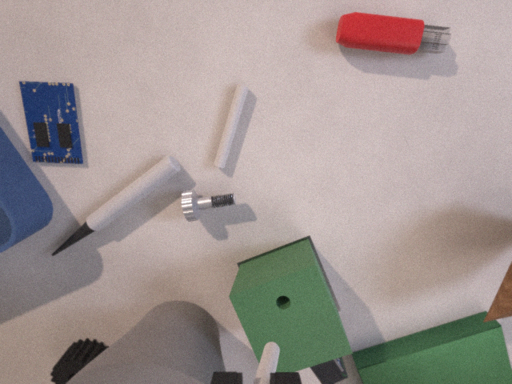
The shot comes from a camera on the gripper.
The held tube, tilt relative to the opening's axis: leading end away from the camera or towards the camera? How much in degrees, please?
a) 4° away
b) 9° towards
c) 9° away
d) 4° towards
c

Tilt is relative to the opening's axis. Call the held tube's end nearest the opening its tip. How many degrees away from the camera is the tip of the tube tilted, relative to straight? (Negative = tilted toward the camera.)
9°

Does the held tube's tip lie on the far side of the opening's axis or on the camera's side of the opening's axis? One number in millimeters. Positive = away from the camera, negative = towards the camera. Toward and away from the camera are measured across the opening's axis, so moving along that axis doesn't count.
4.0

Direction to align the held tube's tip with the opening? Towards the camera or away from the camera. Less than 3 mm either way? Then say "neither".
towards

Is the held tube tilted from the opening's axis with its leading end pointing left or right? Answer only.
right
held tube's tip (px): [271, 349]
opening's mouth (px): [283, 302]
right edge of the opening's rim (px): [290, 302]
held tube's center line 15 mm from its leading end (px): [267, 369]
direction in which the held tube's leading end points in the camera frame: [0.17, 0.03, 0.98]
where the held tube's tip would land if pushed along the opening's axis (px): [274, 309]
